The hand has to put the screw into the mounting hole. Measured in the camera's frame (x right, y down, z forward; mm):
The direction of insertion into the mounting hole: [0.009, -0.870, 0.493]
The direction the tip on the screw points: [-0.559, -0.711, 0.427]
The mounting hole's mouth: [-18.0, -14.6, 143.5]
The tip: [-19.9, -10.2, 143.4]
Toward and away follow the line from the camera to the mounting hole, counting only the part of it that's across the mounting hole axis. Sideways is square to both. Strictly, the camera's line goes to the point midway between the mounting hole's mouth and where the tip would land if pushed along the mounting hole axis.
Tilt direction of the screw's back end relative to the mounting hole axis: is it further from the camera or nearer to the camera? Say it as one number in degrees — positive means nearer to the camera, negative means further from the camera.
8

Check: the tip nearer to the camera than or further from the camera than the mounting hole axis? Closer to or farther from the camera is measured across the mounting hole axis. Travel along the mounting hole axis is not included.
further

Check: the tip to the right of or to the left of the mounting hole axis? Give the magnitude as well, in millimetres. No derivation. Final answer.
left, 1.5 mm

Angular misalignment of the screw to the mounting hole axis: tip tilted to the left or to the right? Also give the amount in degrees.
left, 34°
